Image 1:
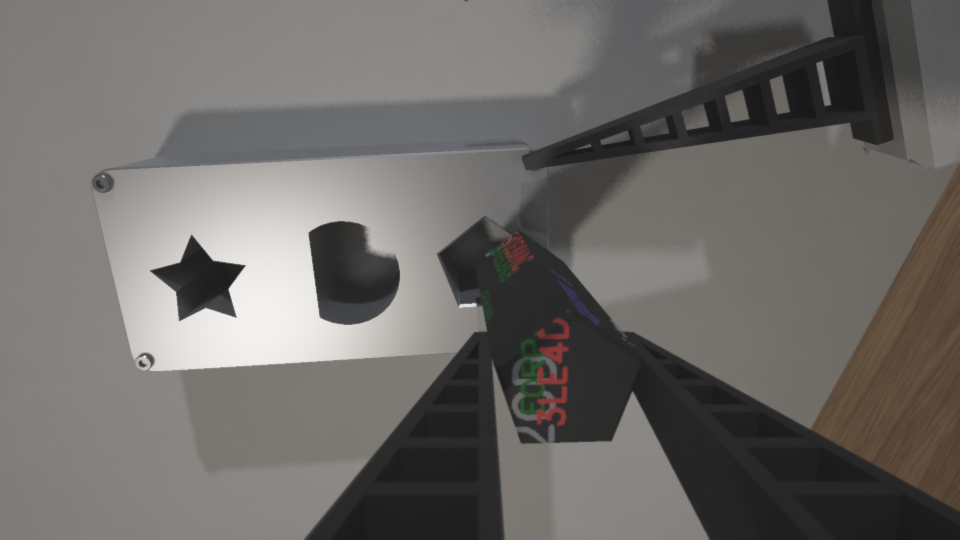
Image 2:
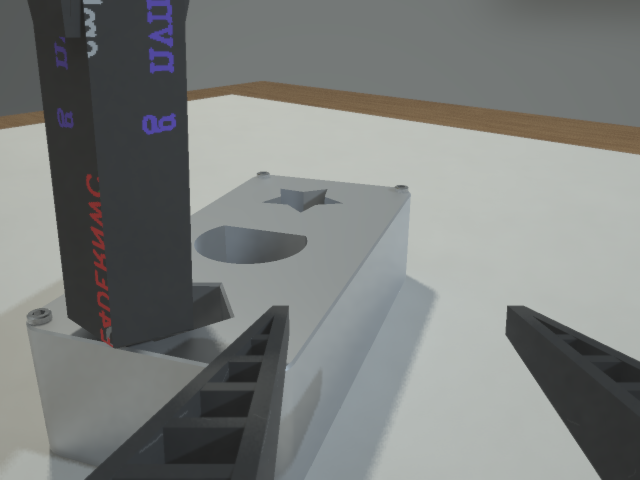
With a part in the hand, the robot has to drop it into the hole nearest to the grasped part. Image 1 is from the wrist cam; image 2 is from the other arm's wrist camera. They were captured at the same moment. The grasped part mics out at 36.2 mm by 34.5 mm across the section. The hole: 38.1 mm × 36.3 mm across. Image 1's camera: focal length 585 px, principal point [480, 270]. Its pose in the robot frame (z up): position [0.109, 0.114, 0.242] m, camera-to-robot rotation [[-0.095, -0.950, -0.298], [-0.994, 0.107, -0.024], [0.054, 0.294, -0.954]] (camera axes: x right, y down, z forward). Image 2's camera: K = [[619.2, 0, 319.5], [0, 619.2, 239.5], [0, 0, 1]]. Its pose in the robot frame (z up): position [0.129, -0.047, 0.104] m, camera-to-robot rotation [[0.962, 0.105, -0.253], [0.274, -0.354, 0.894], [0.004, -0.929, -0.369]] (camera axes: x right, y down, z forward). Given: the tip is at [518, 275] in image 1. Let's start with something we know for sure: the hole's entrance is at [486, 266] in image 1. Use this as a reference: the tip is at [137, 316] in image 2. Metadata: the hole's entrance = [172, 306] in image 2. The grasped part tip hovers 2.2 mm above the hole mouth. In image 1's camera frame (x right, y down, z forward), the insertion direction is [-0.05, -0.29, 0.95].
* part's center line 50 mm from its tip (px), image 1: [536, 314]
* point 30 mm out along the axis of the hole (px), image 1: [492, 290]
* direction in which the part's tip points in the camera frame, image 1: [-0.05, -0.24, 0.97]
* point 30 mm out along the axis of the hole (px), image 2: [164, 214]
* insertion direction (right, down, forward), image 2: [0.00, 0.93, 0.37]
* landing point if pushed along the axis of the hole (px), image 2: [138, 322]
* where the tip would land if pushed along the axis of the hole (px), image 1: [517, 273]
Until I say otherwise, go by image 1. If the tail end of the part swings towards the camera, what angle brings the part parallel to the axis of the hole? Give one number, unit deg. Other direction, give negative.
-3
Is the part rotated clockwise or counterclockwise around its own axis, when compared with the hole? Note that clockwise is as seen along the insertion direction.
clockwise
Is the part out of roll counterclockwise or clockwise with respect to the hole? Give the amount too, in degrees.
clockwise, 3°
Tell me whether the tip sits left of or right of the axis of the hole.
right
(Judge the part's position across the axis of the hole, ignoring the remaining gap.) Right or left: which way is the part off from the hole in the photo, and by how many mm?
Right, 11.2 mm
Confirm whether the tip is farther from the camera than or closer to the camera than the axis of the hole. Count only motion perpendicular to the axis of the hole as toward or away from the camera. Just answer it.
farther
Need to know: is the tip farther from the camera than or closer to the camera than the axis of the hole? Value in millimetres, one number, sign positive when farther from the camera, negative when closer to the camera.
+7.0
